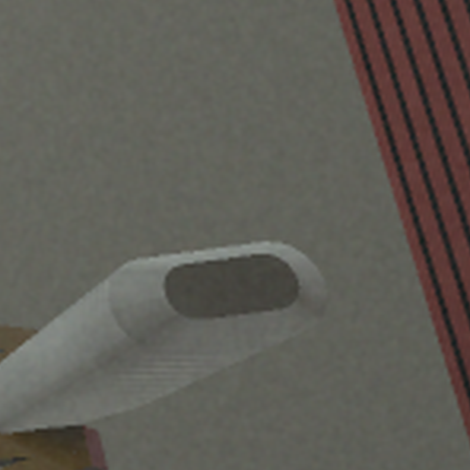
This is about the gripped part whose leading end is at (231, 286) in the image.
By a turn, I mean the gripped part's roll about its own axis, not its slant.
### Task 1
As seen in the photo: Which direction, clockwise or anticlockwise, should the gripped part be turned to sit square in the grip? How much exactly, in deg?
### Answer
clockwise, 5°
